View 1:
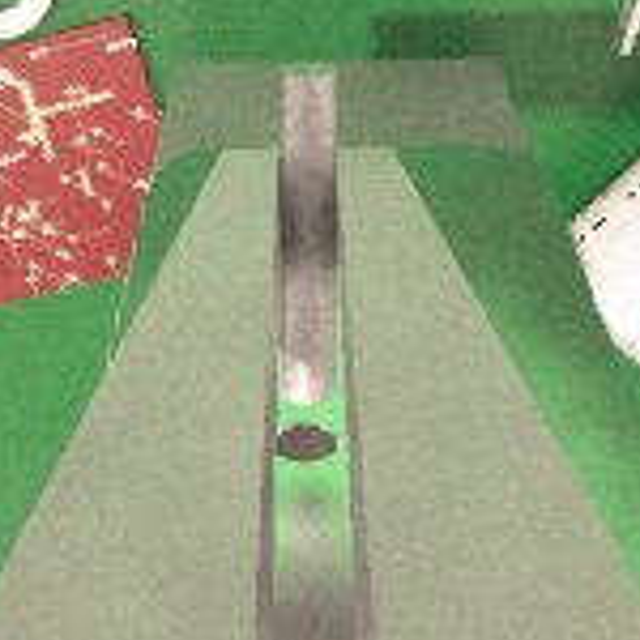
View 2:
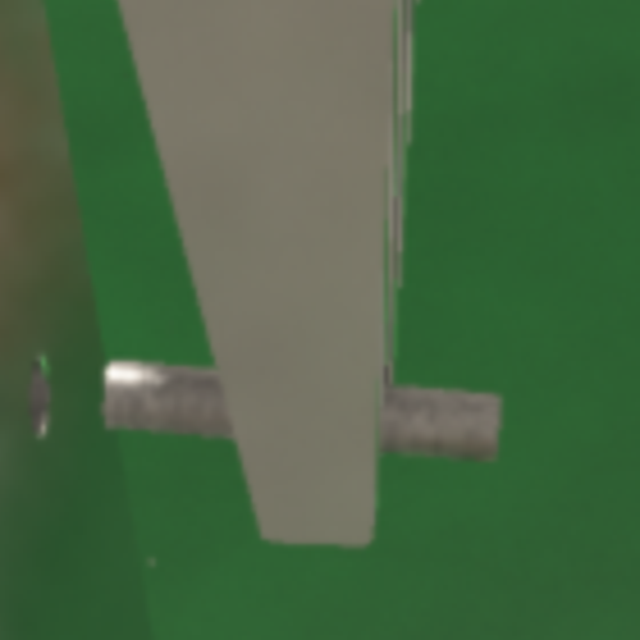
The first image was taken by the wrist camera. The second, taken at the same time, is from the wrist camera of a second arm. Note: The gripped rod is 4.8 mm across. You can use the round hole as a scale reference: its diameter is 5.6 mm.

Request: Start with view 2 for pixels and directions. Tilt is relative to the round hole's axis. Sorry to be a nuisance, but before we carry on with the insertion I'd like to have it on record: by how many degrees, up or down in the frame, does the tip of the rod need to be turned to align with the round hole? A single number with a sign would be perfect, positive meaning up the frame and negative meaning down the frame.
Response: -4°
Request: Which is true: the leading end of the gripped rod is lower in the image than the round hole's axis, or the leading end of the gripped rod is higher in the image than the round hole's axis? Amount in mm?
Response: Higher, 0.3 mm
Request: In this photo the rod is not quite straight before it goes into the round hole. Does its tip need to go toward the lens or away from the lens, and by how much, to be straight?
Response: Away from the lens, 3°
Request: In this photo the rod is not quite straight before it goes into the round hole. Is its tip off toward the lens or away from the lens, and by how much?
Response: Toward the lens, 3°
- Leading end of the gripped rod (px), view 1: (308, 391)
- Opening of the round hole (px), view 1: (305, 441)
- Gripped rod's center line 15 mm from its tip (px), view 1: (308, 222)
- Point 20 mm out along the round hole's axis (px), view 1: (301, 228)
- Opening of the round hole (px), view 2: (39, 396)
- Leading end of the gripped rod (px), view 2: (109, 393)
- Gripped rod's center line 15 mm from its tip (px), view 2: (316, 412)
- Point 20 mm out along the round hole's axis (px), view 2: (312, 400)
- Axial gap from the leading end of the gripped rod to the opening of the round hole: 5.3 mm
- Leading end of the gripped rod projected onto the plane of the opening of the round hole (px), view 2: (37, 392)
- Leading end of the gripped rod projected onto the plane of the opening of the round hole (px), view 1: (309, 446)
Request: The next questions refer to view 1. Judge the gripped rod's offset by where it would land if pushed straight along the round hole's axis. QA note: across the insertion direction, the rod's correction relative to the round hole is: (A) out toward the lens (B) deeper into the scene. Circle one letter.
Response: B
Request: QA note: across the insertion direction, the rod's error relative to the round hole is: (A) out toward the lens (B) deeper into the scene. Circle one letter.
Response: A
